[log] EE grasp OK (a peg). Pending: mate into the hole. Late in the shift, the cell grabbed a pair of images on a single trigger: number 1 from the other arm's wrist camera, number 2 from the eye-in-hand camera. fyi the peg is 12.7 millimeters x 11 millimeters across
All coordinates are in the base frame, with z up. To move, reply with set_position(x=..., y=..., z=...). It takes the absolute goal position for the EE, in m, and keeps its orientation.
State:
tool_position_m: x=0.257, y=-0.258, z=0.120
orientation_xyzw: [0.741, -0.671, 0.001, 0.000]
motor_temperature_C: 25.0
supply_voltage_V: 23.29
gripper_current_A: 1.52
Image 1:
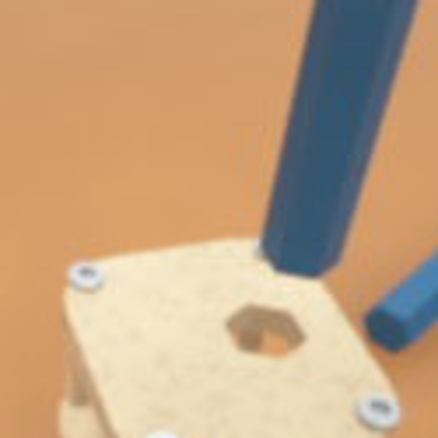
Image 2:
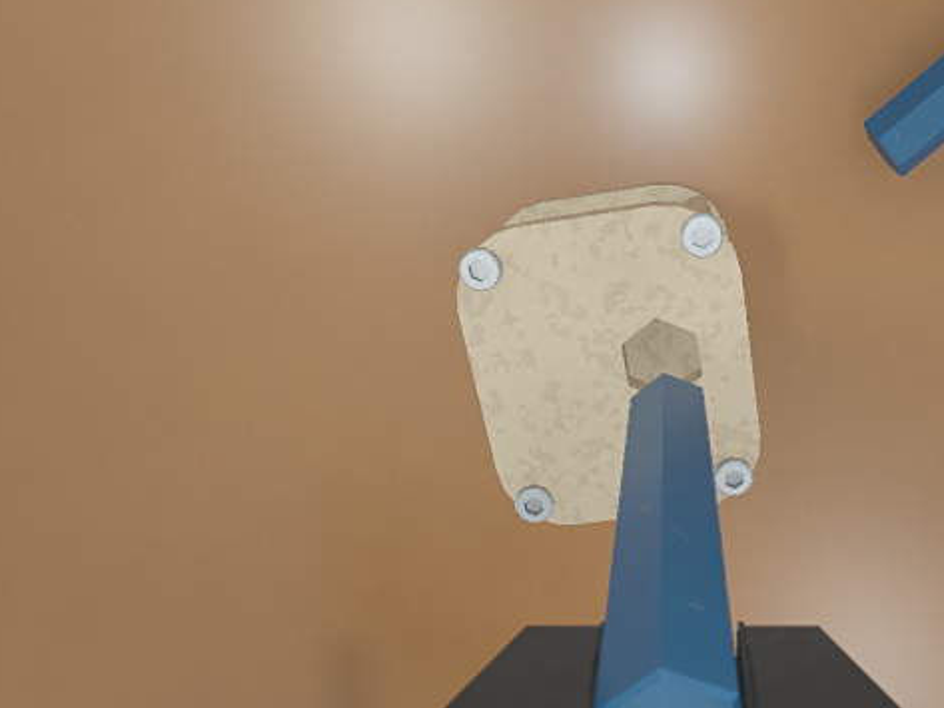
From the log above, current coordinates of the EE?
x=0.257, y=-0.258, z=0.120
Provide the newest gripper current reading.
1.52 A
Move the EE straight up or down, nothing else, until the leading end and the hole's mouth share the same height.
set_position(x=0.257, y=-0.258, z=0.102)
